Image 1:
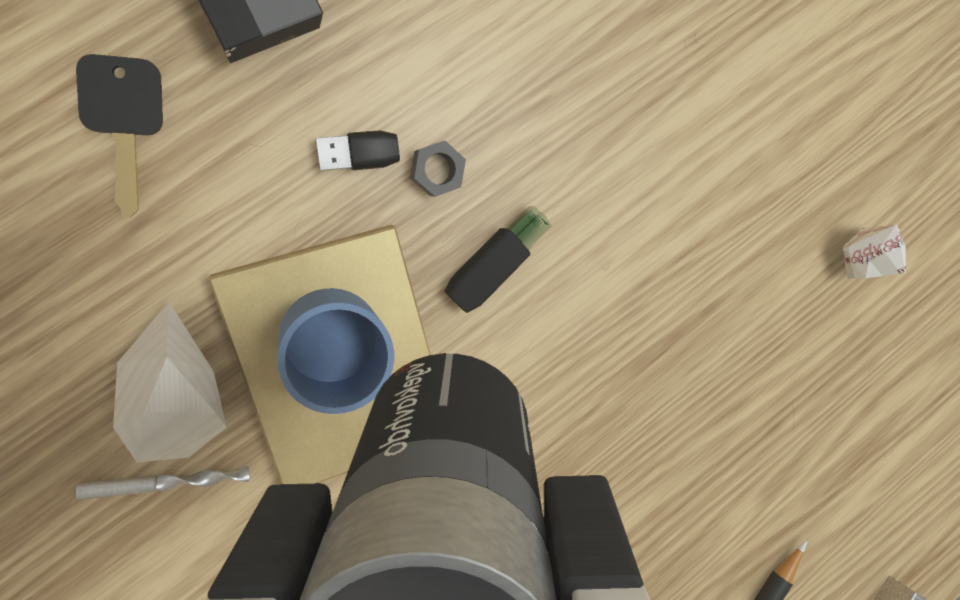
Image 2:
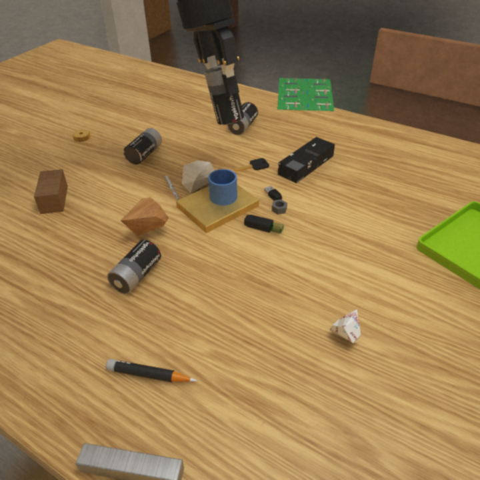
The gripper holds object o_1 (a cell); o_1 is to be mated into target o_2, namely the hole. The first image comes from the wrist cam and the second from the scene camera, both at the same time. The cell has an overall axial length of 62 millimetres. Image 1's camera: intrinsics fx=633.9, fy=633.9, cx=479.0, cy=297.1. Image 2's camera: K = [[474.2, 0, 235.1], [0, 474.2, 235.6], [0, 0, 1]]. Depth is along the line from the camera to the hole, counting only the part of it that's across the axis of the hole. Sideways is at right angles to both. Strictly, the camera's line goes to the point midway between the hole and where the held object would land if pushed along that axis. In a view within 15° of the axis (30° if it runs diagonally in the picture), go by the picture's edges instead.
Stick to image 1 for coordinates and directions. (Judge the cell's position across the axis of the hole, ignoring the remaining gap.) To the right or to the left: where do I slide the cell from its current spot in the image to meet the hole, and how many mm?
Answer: To the left, 17.5 mm

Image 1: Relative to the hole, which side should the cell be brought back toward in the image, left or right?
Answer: Left

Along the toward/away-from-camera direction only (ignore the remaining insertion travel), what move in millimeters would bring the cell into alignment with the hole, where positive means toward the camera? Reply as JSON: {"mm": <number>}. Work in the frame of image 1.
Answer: {"mm": -0.7}

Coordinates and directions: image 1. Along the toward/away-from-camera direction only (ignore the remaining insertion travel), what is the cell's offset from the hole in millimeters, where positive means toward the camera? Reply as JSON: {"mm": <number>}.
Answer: {"mm": 0.7}

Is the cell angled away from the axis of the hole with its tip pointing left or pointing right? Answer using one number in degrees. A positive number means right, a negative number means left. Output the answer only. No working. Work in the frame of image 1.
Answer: +18

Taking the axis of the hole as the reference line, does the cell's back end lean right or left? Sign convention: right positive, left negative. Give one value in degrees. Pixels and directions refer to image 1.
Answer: -18
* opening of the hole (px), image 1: (337, 359)
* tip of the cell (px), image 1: (449, 426)
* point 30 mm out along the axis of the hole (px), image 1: (346, 385)
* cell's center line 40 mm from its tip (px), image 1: (436, 554)
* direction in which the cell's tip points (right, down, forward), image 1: [0.00, -0.28, 0.96]
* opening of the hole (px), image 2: (222, 177)
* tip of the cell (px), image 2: (230, 120)
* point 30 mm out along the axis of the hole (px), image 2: (221, 157)
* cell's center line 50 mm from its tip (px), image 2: (220, 77)
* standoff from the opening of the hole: 90.0 mm
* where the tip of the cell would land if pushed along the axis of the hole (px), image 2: (232, 181)
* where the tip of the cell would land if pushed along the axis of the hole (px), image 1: (383, 333)
